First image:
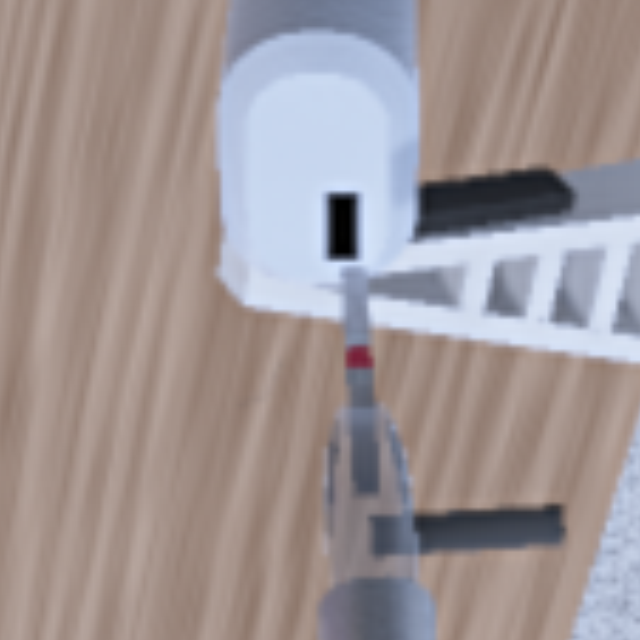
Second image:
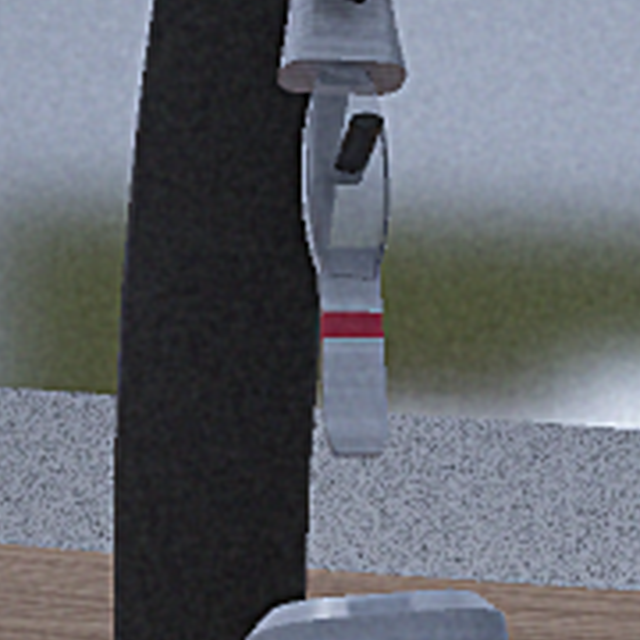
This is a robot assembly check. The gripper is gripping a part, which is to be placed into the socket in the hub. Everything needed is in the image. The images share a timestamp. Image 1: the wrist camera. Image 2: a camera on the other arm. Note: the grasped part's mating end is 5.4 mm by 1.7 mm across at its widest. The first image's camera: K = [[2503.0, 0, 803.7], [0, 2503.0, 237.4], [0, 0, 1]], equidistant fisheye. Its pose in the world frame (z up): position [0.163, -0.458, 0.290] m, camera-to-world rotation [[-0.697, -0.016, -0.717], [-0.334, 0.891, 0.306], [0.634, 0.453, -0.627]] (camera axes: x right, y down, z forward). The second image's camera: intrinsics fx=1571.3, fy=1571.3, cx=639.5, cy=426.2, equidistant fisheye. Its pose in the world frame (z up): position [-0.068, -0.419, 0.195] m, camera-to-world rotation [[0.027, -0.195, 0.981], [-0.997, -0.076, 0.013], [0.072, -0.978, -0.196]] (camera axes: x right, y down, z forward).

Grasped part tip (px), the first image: (354,289)
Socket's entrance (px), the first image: (342,225)
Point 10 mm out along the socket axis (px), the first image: (341,307)
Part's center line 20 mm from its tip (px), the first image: (365,470)
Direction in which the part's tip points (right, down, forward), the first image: [-0.18, -0.55, 0.82]
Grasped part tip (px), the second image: (357,454)
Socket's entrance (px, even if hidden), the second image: (327,606)
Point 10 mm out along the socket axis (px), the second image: (316,493)
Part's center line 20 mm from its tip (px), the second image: (347,242)
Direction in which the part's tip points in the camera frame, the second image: [0.10, 0.96, -0.27]
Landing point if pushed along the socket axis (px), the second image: (373,600)
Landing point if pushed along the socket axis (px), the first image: (355,182)
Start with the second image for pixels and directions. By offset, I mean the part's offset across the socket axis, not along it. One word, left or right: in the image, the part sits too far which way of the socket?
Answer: right
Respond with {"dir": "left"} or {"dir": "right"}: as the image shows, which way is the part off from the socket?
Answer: {"dir": "right"}
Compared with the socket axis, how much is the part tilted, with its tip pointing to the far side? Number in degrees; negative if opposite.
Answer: 2
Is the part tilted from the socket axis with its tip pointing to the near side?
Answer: No
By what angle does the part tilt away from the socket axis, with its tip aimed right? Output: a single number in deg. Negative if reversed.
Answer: -3
